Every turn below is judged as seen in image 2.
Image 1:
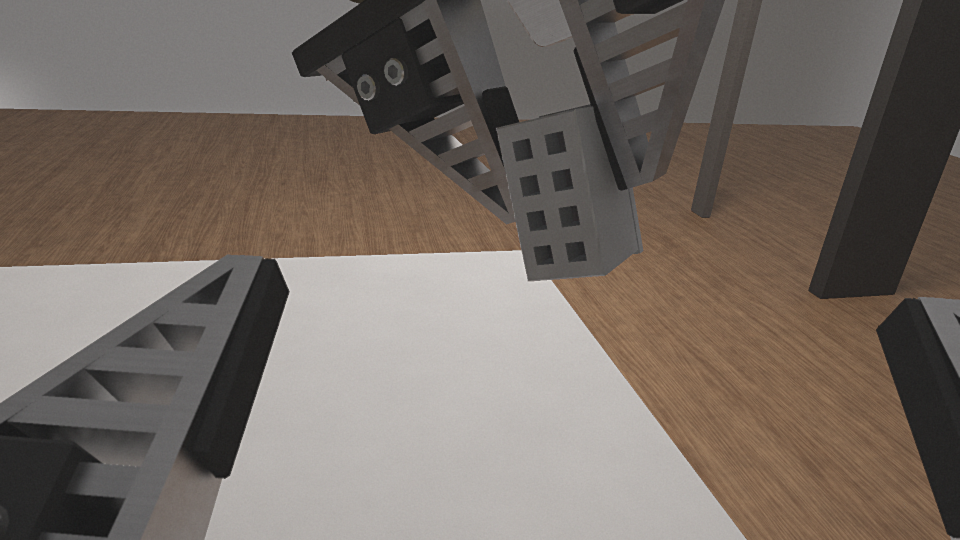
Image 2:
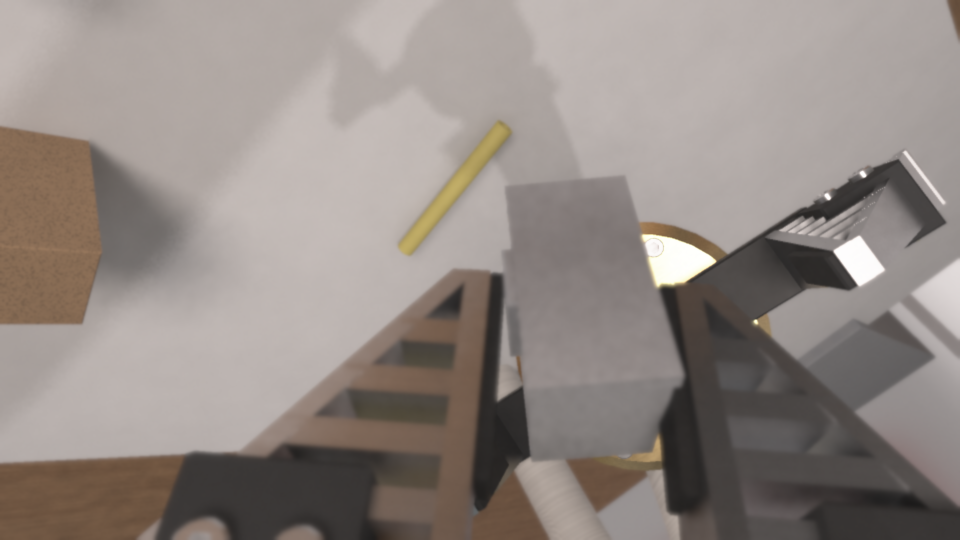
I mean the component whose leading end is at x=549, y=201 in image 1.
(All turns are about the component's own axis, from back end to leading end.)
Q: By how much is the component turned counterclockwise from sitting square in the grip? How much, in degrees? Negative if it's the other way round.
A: +7.6
